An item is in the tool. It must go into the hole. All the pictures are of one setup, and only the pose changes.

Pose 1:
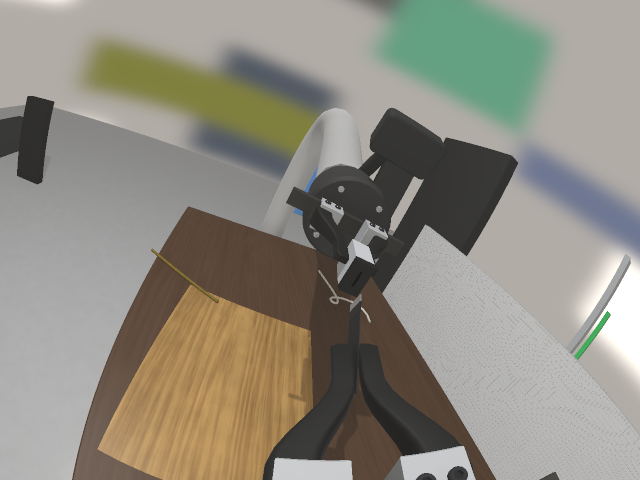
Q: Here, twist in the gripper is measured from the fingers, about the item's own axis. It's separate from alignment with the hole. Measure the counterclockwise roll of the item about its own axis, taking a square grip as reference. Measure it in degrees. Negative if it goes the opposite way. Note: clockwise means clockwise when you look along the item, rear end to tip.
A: -23.5

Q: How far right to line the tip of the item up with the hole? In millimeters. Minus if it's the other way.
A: 2.1

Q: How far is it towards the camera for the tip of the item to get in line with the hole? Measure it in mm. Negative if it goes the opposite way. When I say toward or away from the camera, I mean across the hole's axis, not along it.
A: -2.6
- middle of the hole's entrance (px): (356, 279)

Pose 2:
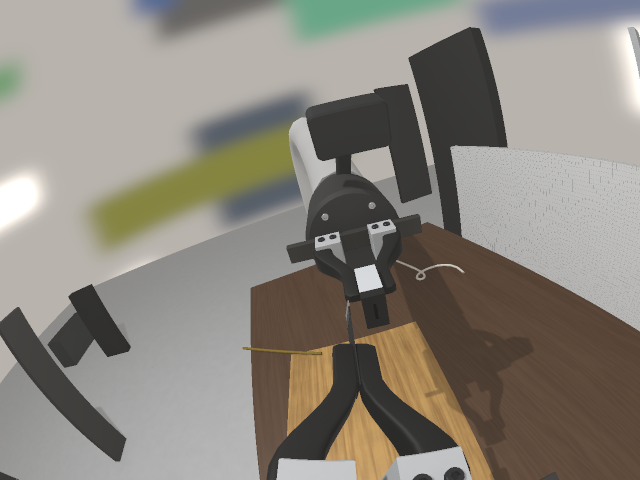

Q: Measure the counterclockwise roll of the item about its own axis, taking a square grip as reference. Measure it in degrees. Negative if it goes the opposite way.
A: 0.0

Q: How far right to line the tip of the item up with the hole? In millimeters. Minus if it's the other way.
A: 12.6

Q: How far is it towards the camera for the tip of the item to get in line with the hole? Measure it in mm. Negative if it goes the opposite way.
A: -6.5
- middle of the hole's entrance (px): (376, 312)

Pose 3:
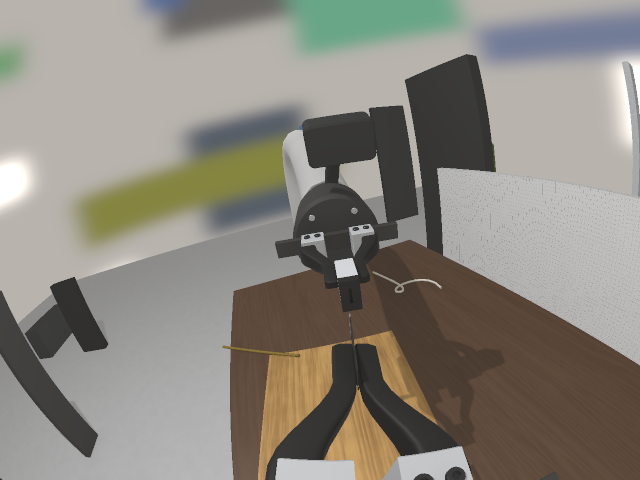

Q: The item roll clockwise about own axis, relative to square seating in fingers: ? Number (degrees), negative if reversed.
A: -7.9

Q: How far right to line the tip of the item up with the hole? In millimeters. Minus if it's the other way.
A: 3.1

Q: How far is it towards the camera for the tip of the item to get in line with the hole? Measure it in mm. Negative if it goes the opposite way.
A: -1.1
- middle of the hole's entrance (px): (350, 296)

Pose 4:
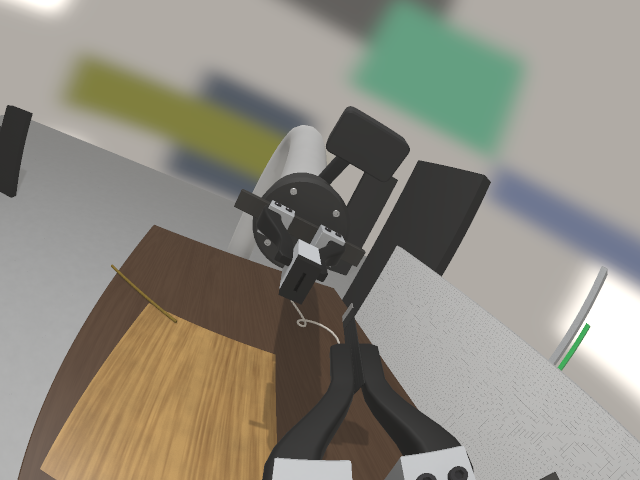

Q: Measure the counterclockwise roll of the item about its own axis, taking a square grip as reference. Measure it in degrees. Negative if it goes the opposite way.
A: -23.6

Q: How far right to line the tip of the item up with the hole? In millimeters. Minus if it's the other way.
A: -18.7

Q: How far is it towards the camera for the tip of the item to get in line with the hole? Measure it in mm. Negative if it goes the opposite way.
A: 17.4
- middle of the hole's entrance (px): (299, 282)

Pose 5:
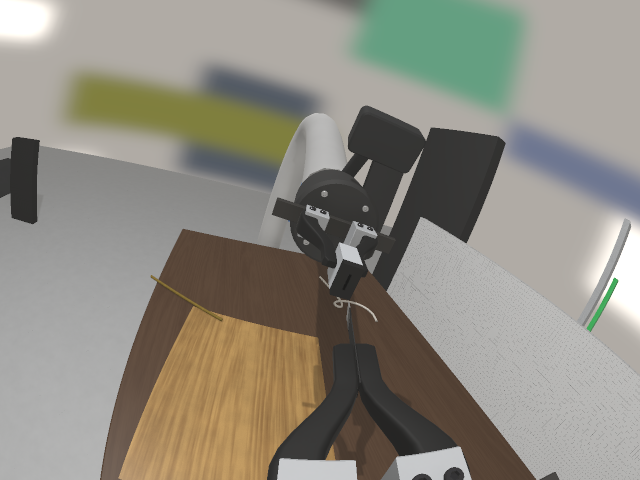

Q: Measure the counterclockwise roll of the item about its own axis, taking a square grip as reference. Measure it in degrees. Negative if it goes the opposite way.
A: 0.0

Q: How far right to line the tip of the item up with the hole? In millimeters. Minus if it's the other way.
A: 2.1

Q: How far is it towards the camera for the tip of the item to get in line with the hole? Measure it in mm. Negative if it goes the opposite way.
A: 2.9
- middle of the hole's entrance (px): (346, 282)

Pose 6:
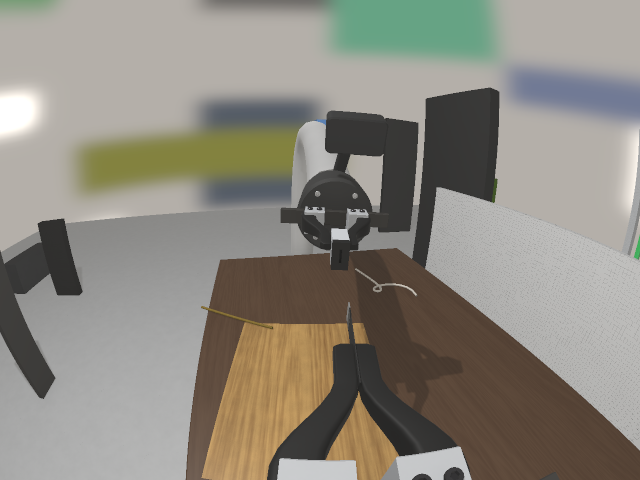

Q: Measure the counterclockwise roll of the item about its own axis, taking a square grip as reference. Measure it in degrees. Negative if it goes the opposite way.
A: 0.0

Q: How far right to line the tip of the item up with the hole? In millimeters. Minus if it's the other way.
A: 0.0

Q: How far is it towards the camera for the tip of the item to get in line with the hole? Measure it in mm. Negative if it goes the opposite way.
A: 0.0
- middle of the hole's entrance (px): (340, 256)

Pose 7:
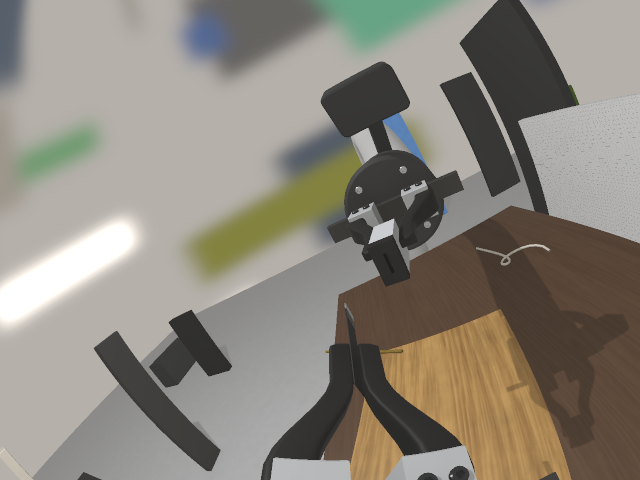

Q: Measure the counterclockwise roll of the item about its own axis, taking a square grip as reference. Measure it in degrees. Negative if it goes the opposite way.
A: 29.6

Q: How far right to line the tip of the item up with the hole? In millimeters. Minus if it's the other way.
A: 12.2

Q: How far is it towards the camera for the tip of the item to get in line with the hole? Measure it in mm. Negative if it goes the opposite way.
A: 26.3
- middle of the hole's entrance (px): (388, 264)

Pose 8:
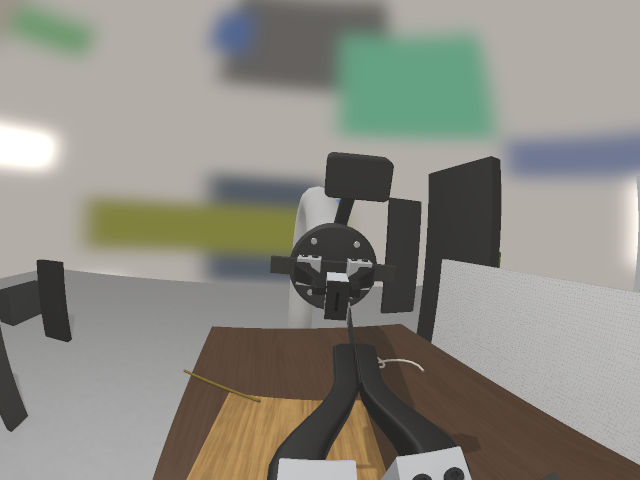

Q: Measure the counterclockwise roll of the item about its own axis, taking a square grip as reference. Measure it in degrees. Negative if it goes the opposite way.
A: -0.5

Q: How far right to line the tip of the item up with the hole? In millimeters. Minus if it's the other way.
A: -4.6
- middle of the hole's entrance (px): (336, 302)
